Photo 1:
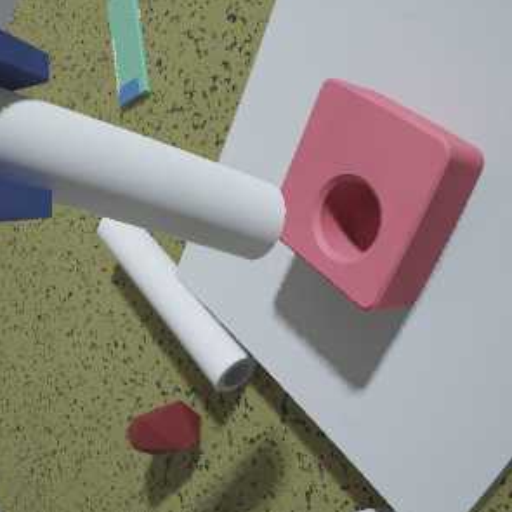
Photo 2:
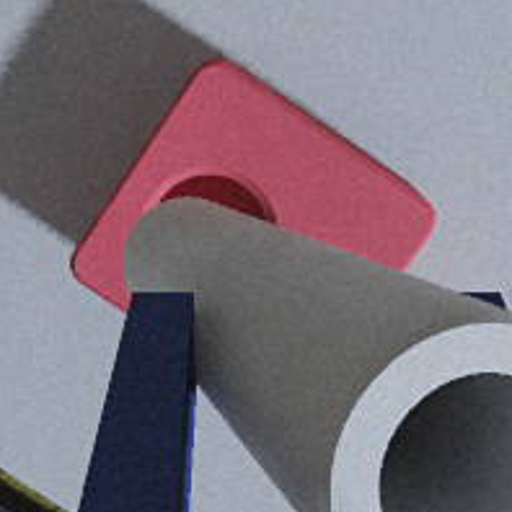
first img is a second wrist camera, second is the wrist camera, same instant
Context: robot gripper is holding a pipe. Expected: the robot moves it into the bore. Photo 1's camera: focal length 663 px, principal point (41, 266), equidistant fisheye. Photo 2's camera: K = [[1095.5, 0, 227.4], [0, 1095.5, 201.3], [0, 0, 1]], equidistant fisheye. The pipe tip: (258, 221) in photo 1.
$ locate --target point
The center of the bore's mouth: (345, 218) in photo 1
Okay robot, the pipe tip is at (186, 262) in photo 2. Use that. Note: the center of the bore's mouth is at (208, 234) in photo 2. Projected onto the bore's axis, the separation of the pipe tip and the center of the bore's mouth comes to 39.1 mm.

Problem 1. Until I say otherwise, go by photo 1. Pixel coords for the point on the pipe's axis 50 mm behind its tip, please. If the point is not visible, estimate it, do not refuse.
(105, 170)
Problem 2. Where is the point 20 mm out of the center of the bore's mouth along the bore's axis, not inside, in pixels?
(307, 215)
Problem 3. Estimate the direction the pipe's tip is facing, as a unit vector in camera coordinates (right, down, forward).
[0.90, 0.22, 0.37]
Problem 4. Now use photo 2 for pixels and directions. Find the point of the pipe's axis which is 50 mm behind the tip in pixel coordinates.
(253, 311)
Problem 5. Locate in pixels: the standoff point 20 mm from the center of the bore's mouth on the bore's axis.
(204, 255)
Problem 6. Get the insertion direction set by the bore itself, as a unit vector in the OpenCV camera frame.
[0.02, -0.16, 0.99]
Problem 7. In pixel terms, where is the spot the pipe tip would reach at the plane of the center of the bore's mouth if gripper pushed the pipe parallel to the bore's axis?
(198, 220)
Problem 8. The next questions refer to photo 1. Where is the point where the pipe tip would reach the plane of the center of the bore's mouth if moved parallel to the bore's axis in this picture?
(338, 225)
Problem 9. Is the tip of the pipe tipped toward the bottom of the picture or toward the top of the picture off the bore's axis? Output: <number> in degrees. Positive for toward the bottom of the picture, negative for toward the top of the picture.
12
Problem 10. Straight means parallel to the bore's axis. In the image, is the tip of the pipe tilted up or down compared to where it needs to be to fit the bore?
down
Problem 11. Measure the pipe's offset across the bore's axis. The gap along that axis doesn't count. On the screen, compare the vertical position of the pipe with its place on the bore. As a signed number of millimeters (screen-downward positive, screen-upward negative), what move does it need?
-2.5 mm
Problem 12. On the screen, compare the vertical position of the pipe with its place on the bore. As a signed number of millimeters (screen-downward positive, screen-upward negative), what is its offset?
+2.5 mm
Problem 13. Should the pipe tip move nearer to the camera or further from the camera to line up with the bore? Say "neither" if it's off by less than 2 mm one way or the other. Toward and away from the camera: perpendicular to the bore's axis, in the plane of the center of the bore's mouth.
Nearer
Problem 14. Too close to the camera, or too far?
Too far.
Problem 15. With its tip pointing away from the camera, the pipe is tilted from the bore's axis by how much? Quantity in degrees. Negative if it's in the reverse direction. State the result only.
-7
